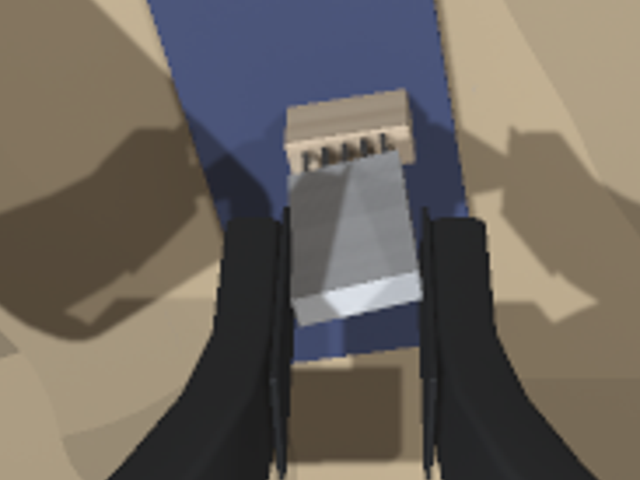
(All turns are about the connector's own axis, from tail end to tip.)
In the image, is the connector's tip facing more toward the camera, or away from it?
Away
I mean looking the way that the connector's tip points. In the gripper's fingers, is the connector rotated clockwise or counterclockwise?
Counterclockwise
